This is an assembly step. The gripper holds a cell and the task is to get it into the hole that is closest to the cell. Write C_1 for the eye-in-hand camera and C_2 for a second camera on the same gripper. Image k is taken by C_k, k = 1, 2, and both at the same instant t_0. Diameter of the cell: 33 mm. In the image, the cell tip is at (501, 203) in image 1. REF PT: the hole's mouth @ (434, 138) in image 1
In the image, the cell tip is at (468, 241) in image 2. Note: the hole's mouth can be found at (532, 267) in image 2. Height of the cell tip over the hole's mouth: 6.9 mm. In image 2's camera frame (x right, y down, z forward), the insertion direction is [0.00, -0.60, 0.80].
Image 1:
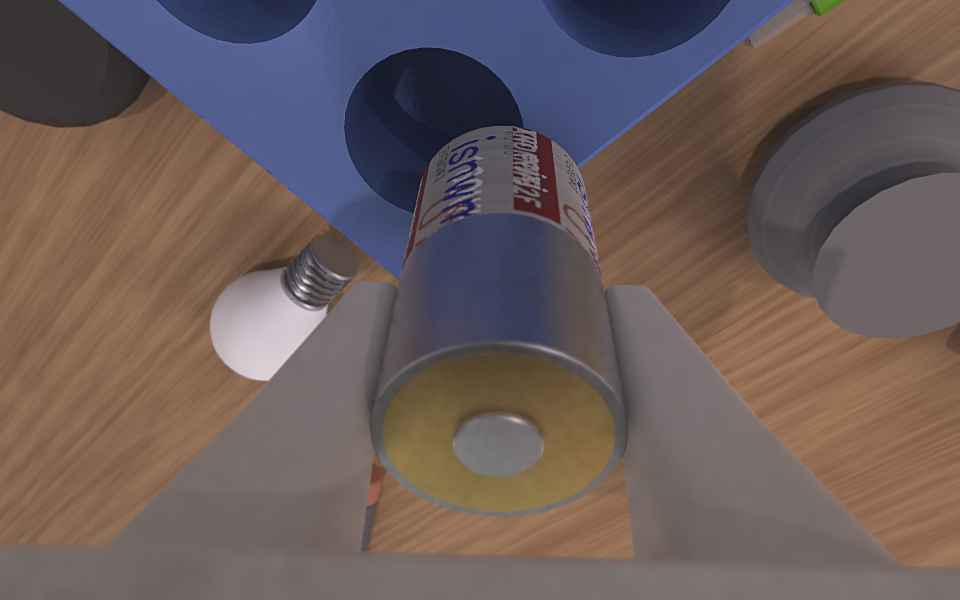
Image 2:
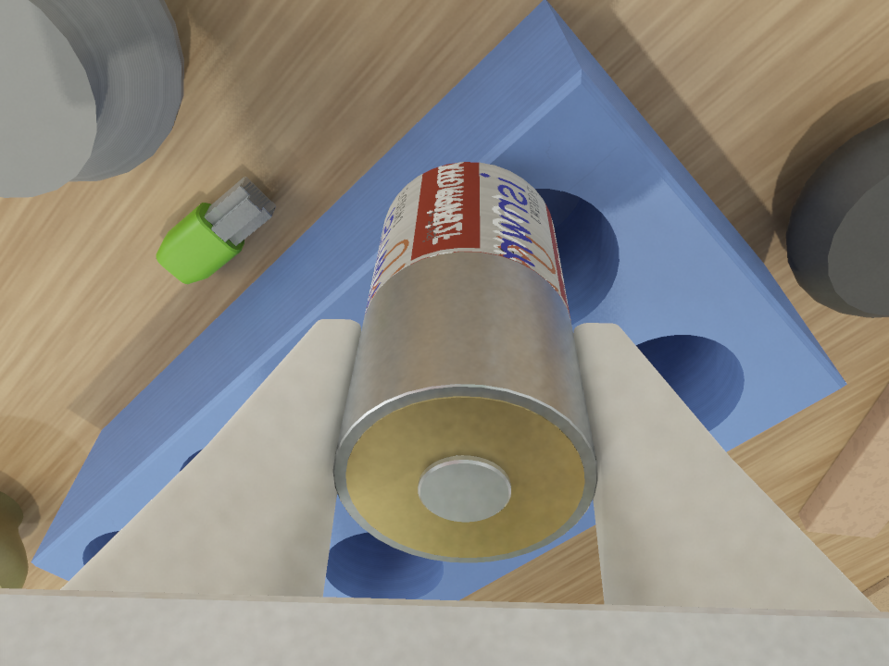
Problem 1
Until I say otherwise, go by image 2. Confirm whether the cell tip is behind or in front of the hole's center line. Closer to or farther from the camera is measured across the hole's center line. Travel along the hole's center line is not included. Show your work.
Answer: Image 2: tip at (468, 241), hole at (532, 267)
Image 1: tip at (501, 203), hole at (434, 138)
Let g be the gap along the axis, d the offset away from image 2's camera, and s the offset to the right in image 2
s ≈ -12.1 mm
In image 2 it looks -7.4 mm out along the axis: 0.54 g + 0.84 d + 0.06 s = -7.4
In image 1 it looks 8.0 mm out along the axis: 0.43 g - 0.81 d + 0.4 s = 8.0
Solving: g = 6.7 mm, d = -12.3 mm
Answer: in front
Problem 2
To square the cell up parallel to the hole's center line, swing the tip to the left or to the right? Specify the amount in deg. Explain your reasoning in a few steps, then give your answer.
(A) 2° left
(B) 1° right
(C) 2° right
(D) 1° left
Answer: Tip at (468, 241)
50 mm back along its center line: (465, 423)
If it were straight, that would be at (479, 423)
The difference has a component of 13.6 px to the left
At about 7.28 px/mm, that's 13.6 / 7.28 = 1.9 mm
Its tail end leans asin(1.9 / 50) = 2° that way, so its tip points to the right
Answer: A
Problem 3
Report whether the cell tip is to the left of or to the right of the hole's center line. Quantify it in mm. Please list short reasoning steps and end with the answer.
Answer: Tip at (468, 241), hole at (532, 267)
Gap along the axis ≈ 6.9 mm
Pushed straight in, it lands at (467, 224)
Its miss has a component of 59.5 px to the left
Scale that way ≈ 4.9 px/mm
Offset = 59.5 / 4.9 = 12.1 mm
Answer: left, 12.1 mm
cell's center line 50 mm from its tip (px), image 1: (499, 380)
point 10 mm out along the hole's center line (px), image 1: (427, 161)
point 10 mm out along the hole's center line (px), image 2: (538, 293)
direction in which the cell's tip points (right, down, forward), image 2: [0.03, -0.60, 0.80]
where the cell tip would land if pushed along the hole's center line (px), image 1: (503, 186)
